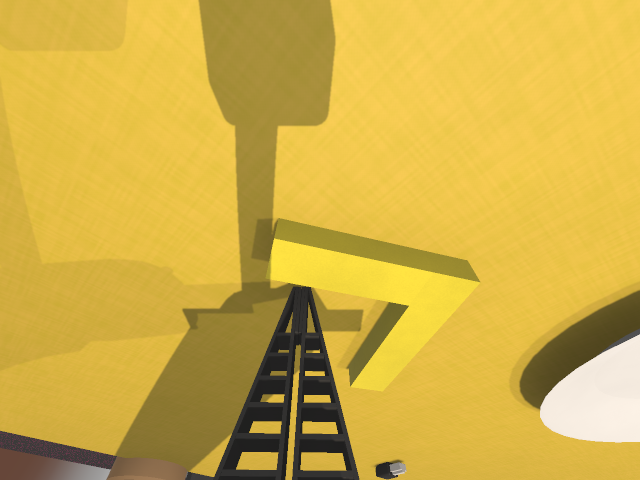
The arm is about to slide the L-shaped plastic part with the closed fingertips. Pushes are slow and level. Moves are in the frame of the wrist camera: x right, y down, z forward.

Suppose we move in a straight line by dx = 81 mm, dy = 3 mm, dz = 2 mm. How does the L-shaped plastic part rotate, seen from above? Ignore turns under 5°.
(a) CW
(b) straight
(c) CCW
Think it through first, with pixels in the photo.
The push goes from (302, 293) to (453, 298).
In the photo, it goes mostly right.
The center of mass is at (382, 310). Projected to the push's height, it's at (381, 306).
The push's line passes above the center of mass.
Pushing right, above the center of mass, turns it clockwise.
Answer: a

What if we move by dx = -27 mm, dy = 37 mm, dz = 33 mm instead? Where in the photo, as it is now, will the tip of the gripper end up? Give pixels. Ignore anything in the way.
(264, 341)

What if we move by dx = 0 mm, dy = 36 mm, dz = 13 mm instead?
(303, 352)

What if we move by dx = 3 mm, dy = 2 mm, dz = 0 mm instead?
(308, 297)

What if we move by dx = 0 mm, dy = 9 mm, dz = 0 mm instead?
(302, 310)
